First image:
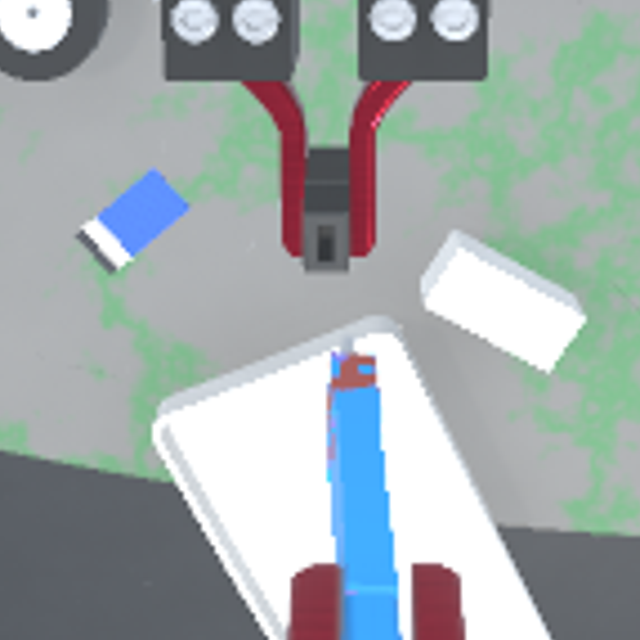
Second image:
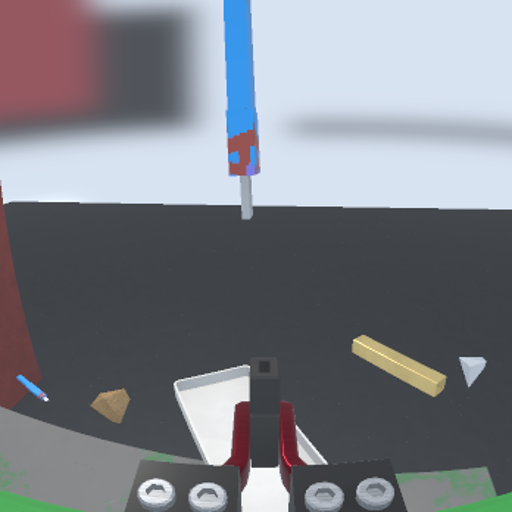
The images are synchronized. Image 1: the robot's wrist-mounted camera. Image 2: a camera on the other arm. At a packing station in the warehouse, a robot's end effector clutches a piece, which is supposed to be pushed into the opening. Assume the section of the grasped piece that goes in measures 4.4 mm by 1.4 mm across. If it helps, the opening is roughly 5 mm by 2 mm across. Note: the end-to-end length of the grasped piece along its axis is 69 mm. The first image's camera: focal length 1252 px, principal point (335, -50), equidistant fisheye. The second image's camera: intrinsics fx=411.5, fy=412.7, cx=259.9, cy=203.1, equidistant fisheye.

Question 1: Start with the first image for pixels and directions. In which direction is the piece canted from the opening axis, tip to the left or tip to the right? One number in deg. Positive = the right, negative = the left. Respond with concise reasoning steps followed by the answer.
Tip at (347, 353)
30 mm back along its center line: (359, 522)
If it were straight, that would be at (343, 530)
The difference has a component of 16.0 px to the right
At about 11.85 px/mm, that's 16.0 / 11.85 = 1.4 mm
Its rear end leans asin(1.4 / 30) = 3° that way, so its tip points to the left
So: -3
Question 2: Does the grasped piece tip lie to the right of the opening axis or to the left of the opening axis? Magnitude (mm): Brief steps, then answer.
Tip at (347, 353), opening at (325, 243)
Gap along the axis ≈ 29.8 mm
Pushed straight in, it lands at (349, 232)
Its miss has a component of 23.7 px to the right
Scale that way ≈ 7.84 px/mm
Offset = 23.7 / 7.84 = 3.0 mm
So: Right, 3.0 mm
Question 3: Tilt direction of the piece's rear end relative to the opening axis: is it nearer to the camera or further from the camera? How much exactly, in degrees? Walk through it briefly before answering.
Tip at (347, 353)
30 mm back along its center line: (359, 522)
If it were straight, that would be at (343, 530)
The difference has a component of 8.9 px nearer to the camera
At about 8.99 px/mm, that's 8.9 / 8.99 = 1.0 mm
Its rear end leans asin(1.0 / 30) = 2° that way, so its tip points further from the camera
So: Nearer, 2°
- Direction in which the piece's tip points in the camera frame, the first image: [-0.03, -0.19, 0.98]
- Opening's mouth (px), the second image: (264, 366)
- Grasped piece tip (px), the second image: (247, 217)
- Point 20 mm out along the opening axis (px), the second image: (265, 269)
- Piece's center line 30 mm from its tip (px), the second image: (239, 47)
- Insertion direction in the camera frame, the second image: [0.00, 1.00, 0.09]
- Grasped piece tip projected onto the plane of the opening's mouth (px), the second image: (248, 369)
